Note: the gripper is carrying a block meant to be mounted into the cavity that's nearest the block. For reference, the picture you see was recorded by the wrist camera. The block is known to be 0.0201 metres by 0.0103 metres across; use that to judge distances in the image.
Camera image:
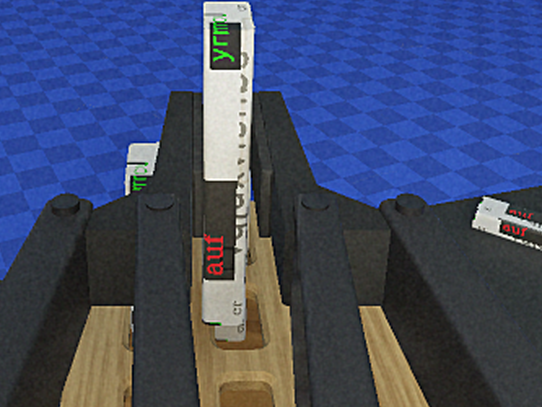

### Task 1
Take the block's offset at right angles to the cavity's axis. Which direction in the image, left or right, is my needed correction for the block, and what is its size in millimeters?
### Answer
Right, 4.1 mm
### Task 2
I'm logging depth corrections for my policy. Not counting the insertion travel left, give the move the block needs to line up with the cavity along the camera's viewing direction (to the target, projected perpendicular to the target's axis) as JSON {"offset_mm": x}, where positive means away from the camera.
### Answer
{"offset_mm": 2.3}
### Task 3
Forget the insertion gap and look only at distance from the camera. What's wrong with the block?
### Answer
Too close to the camera.
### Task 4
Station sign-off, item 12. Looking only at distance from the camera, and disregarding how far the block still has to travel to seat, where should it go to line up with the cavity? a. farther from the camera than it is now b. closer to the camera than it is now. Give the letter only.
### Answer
a
